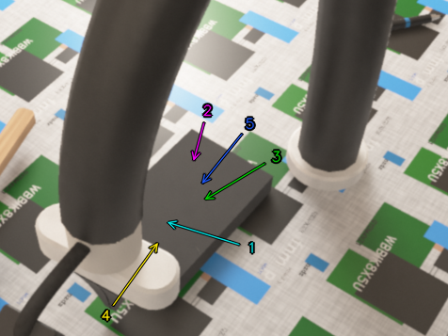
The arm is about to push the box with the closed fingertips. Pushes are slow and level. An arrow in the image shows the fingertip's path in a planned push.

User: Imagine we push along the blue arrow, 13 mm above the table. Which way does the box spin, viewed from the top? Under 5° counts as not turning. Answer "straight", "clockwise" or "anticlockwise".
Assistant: straight
